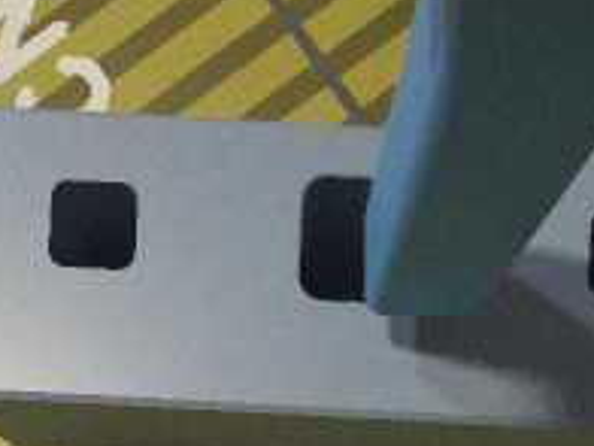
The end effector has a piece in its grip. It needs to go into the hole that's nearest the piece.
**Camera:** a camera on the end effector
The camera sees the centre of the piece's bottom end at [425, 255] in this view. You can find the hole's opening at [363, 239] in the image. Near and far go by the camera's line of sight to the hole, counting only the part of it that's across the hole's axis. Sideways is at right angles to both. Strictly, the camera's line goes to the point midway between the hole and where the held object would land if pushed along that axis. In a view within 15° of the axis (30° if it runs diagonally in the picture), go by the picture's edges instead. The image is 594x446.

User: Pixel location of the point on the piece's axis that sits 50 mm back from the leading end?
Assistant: [495, 98]
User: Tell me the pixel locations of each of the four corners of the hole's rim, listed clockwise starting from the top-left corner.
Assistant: [304, 173], [428, 180], [421, 305], [298, 298]
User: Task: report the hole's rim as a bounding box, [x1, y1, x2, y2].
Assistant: [298, 173, 428, 305]
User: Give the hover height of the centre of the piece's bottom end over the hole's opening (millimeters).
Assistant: 16.2 mm
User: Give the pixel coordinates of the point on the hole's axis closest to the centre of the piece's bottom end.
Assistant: [373, 203]
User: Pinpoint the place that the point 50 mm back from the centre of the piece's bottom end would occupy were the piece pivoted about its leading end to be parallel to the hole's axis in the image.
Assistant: [499, 101]
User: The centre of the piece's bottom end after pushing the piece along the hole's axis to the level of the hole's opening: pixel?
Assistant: [410, 286]
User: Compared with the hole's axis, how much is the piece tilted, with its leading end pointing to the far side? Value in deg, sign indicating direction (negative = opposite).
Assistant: 0
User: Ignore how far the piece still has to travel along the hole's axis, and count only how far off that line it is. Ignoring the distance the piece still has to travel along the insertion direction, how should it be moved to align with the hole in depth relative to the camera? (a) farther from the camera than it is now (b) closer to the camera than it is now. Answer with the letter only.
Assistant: a
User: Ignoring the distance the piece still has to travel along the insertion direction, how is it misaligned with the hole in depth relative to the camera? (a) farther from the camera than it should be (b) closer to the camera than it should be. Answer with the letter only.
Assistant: b
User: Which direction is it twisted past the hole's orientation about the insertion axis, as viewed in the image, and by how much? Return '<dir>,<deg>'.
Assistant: counterclockwise,3
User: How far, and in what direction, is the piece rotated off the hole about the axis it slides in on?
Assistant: 3 degrees counterclockwise
